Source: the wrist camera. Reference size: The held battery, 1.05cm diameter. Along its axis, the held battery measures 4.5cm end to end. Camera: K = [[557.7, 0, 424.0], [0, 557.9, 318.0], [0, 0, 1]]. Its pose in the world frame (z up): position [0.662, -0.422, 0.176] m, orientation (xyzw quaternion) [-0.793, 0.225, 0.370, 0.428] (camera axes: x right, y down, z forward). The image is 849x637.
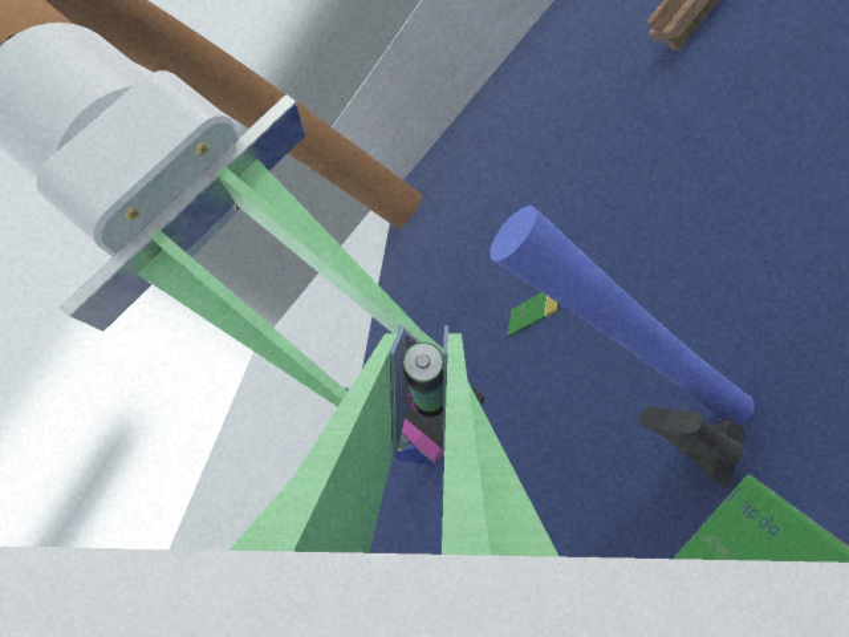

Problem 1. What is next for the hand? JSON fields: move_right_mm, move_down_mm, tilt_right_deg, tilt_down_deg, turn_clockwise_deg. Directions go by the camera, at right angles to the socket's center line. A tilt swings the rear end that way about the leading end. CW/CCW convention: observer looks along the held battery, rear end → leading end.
{"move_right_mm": -0.1, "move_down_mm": -0.3, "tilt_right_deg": 0, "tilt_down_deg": 0, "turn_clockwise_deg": 0}
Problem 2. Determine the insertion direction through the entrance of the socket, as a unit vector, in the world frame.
[-0.56, 0.63, -0.54]
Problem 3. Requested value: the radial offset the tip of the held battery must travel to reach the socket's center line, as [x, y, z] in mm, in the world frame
[0.1, 0.3, 0.2]
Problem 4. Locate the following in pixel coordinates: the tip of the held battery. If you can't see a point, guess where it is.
(429, 395)
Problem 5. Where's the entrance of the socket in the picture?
(430, 401)
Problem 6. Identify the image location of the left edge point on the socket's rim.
(414, 401)
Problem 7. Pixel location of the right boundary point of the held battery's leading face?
(445, 395)
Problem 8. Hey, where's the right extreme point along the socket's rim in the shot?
(446, 401)
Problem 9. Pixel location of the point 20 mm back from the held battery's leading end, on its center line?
(427, 382)
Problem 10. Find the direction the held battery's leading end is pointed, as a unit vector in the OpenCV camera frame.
[0.05, 0.32, 0.95]
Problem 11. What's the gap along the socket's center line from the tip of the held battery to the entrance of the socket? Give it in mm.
Can't tell exactly from nearly end-on: about 2 to 23 mm. A side view would help.
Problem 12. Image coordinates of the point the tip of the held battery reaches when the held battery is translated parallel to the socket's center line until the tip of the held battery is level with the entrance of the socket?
(430, 402)
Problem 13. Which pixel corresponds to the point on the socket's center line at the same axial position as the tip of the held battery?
(429, 394)
